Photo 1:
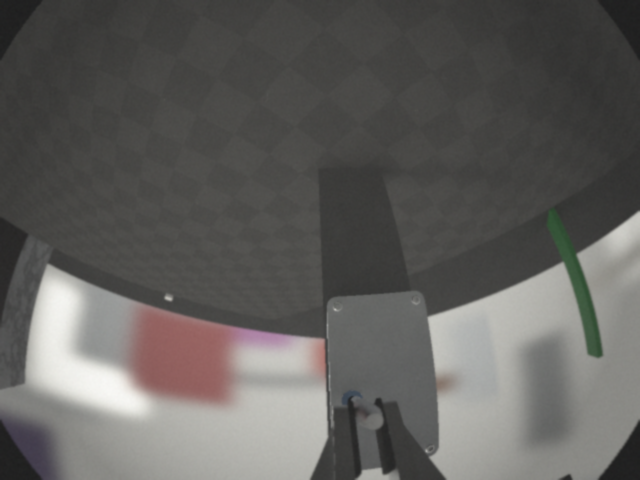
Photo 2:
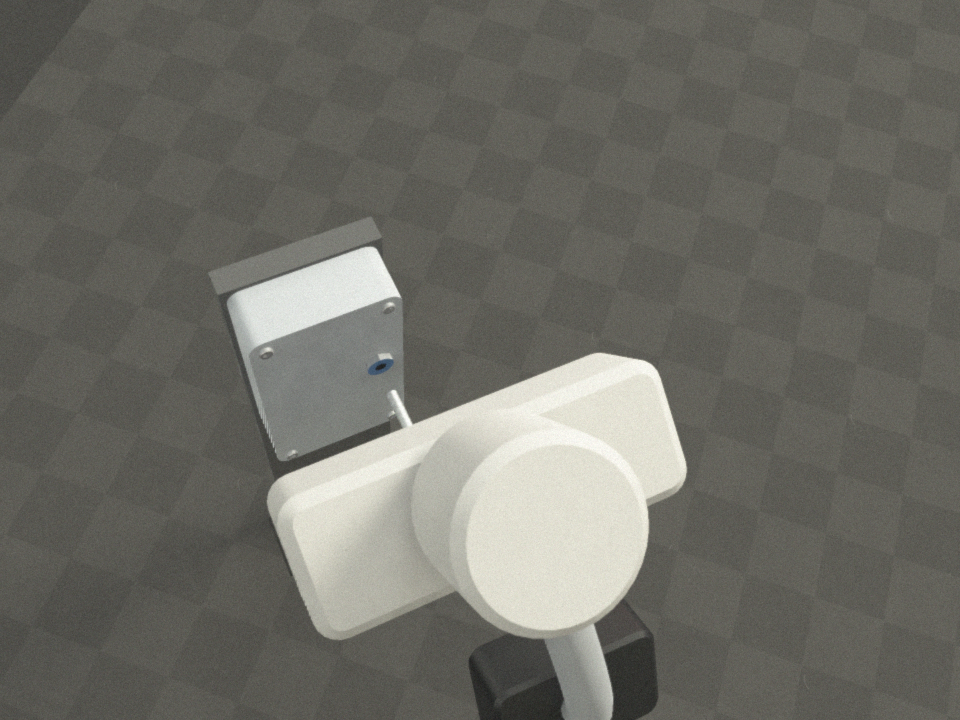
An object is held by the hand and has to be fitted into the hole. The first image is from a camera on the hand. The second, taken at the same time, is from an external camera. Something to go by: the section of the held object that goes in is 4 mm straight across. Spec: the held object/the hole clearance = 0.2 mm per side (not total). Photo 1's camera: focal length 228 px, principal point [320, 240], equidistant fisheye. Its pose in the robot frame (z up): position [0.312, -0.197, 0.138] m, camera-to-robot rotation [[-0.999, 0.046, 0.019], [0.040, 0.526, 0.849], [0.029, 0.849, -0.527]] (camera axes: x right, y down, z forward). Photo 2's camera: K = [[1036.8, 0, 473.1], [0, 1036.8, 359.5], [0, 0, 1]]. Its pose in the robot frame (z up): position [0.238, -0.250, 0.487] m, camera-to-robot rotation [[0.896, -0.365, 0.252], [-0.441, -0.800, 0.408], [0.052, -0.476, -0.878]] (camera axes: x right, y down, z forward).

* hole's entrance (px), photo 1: [352, 400]
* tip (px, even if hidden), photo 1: [355, 400]
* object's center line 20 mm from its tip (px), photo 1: [362, 408]
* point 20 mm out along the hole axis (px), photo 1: [358, 407]
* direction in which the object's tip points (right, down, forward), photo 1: [0.03, 0.52, 0.85]
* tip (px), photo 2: [390, 392]
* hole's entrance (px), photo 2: [380, 366]
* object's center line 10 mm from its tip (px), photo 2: [402, 415]
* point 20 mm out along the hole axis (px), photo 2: [402, 412]
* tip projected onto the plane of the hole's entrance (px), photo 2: [379, 369]
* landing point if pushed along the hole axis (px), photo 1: [353, 397]
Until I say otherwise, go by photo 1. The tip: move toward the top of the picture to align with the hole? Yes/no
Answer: no
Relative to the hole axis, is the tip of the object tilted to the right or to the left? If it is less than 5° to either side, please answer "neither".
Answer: neither
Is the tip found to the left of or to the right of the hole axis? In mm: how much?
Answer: 0 mm
